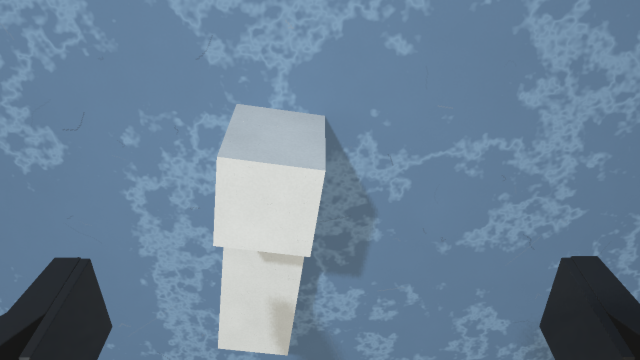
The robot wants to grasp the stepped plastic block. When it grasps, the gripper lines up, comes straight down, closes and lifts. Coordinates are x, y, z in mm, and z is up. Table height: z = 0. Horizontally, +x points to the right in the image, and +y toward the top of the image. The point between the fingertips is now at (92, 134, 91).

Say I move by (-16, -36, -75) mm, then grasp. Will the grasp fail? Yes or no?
No

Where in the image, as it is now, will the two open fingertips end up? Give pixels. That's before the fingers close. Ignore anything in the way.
(154, 223) and (417, 223)

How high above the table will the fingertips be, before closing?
16 mm
